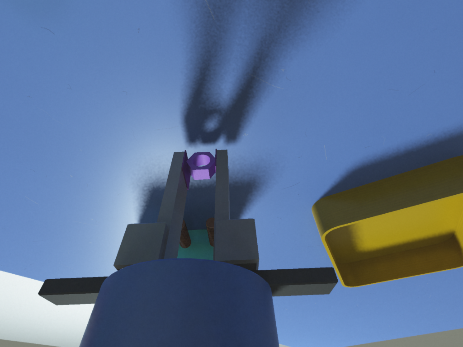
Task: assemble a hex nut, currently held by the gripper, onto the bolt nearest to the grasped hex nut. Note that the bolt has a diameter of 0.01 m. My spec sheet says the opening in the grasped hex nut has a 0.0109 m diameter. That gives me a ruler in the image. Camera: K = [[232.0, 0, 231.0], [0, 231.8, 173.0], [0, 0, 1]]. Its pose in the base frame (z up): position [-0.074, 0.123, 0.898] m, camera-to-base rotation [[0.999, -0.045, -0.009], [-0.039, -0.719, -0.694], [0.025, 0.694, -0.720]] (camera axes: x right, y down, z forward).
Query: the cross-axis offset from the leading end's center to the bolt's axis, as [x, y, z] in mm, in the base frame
[-0.1, 0.0, -0.1]

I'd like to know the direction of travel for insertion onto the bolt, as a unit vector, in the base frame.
[0.00, -1.00, 0.00]

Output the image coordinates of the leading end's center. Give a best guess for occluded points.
(203, 170)

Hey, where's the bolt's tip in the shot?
(211, 222)

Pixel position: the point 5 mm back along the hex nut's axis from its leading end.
(202, 164)

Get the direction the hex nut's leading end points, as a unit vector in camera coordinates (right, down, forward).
[0.04, 0.72, 0.69]

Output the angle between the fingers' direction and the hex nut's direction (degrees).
90

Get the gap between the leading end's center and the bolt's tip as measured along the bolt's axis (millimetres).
56.6

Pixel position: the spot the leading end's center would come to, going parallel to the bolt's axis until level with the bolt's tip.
(211, 222)
